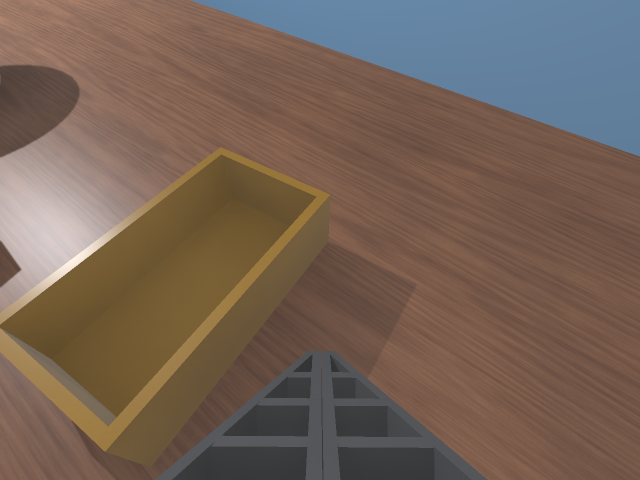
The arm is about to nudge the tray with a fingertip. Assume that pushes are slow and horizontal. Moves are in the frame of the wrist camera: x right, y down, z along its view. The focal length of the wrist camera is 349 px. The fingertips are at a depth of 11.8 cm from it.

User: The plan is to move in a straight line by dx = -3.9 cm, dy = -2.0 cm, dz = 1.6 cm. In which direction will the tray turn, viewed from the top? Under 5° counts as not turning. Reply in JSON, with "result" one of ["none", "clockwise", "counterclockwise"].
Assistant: {"result": "none"}
